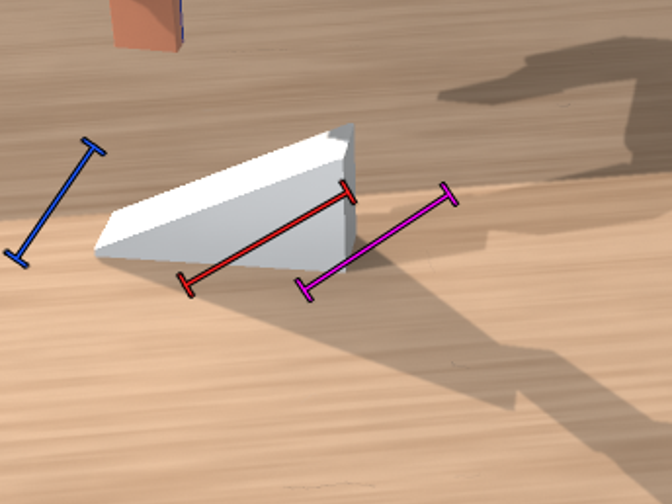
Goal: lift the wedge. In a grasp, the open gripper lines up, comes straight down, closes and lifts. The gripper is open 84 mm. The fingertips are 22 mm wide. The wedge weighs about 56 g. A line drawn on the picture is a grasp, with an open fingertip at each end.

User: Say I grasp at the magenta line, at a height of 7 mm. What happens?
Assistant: It slips out as the fingers close.
